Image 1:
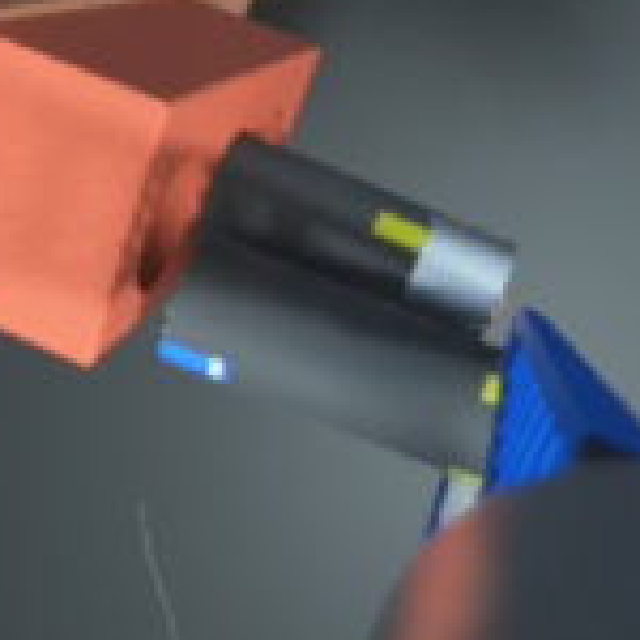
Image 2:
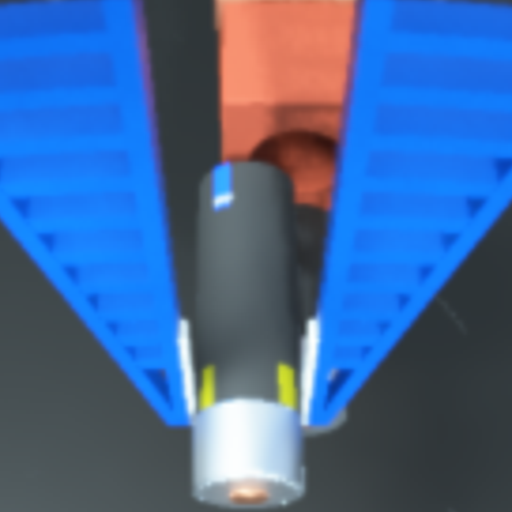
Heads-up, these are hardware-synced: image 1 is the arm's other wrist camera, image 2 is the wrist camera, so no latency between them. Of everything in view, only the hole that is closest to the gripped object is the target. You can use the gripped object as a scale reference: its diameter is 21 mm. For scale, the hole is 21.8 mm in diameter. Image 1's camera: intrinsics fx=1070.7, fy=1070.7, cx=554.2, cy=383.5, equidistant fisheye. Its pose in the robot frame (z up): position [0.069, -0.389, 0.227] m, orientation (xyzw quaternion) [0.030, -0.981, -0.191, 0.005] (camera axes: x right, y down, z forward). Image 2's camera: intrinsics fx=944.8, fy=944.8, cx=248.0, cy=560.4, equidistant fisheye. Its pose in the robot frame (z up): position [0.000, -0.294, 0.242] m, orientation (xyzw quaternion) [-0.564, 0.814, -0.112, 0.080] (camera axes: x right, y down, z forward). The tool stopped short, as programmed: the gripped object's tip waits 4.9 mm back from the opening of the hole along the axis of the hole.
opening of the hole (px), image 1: (169, 224)
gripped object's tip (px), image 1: (185, 296)
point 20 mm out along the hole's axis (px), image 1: (292, 275)
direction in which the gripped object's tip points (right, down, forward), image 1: [-0.91, -0.36, -0.18]
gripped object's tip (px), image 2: (247, 189)
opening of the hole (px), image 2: (298, 162)
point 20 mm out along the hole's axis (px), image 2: (300, 235)
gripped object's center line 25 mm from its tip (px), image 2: (247, 286)
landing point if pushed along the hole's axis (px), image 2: (247, 172)
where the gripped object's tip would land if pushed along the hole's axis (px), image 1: (157, 284)

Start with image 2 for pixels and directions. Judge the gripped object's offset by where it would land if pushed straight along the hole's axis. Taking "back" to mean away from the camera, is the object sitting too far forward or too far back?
too far back

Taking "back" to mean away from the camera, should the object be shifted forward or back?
forward

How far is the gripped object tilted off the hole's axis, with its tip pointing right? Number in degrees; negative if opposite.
0
